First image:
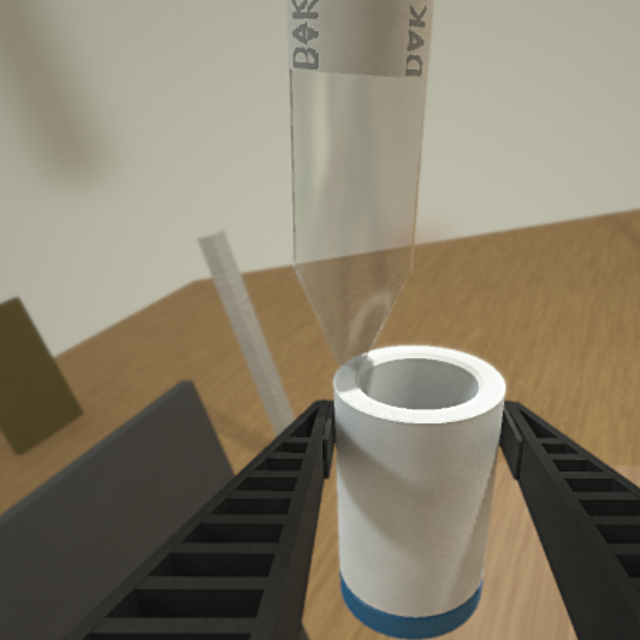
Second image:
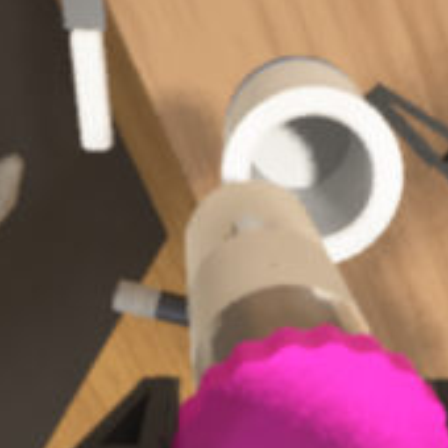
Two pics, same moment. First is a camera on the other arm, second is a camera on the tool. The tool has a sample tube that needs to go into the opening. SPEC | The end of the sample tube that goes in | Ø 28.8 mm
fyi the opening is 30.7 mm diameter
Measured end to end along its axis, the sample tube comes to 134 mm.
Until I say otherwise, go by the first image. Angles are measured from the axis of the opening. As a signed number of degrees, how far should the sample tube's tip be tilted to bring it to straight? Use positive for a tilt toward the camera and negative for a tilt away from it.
+2.3°

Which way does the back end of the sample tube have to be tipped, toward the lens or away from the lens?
Away from the lens

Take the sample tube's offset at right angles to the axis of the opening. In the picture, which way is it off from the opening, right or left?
left

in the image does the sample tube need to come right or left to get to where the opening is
right

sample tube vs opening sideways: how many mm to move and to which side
17.9 mm, right

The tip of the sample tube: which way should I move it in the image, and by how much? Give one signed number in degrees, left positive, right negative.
-2.6°

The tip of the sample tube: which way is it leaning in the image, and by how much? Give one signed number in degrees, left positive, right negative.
2.6°

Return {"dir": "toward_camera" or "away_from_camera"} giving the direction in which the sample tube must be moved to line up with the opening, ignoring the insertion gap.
{"dir": "toward_camera"}
